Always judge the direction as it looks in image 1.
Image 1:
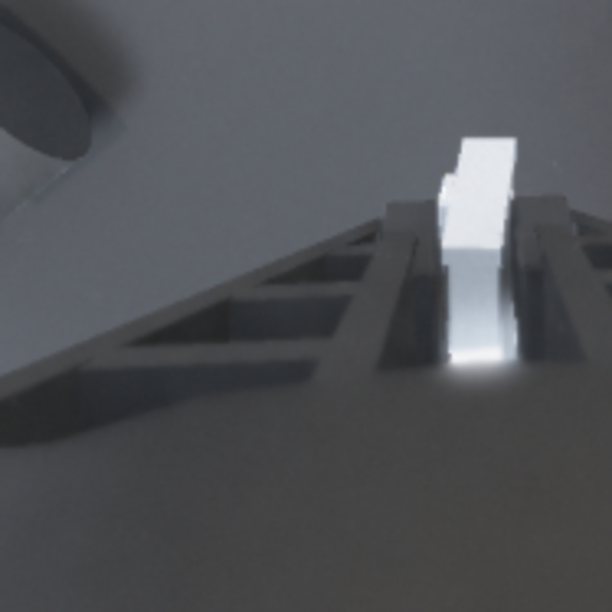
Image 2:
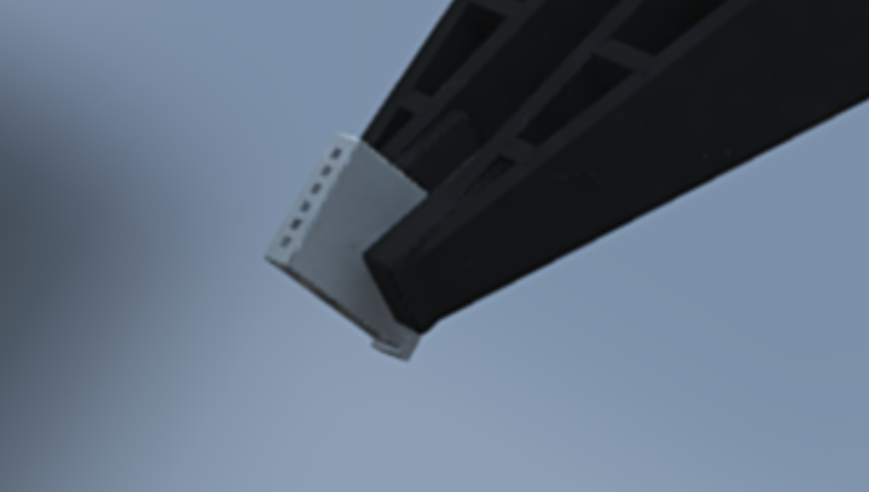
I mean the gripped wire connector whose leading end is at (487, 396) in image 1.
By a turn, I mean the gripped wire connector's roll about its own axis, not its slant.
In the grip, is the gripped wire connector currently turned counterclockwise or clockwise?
Clockwise

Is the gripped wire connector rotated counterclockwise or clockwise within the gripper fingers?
Clockwise
